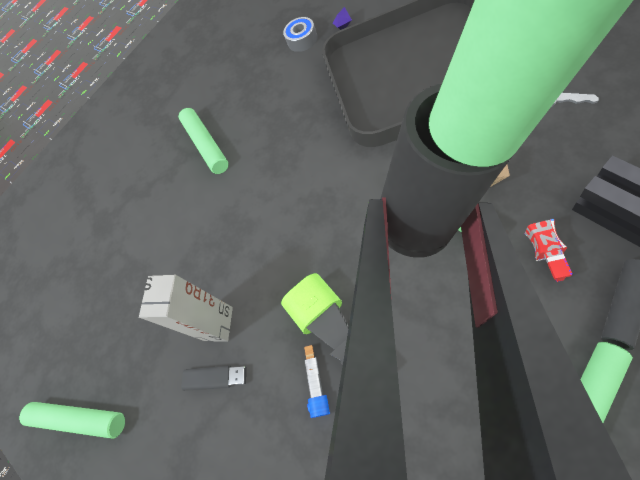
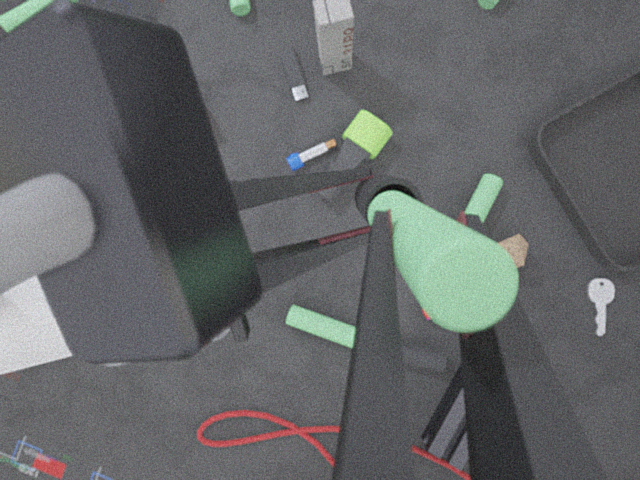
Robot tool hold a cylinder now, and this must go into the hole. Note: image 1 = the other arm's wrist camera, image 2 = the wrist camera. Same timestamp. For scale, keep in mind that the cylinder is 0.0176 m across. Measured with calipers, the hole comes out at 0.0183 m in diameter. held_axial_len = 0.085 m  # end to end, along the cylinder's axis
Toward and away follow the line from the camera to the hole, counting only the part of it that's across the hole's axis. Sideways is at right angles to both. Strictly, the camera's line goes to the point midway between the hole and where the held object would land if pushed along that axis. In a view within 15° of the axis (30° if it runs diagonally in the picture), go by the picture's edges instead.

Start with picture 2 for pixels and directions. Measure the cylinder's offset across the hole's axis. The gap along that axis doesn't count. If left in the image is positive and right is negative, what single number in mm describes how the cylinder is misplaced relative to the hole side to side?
+1 mm
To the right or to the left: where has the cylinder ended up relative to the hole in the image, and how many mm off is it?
To the left, 1 mm
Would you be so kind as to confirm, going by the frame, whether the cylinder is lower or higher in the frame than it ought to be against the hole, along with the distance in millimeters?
Lower, 2 mm
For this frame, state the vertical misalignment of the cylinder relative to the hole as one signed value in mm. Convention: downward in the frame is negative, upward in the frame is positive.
-2 mm
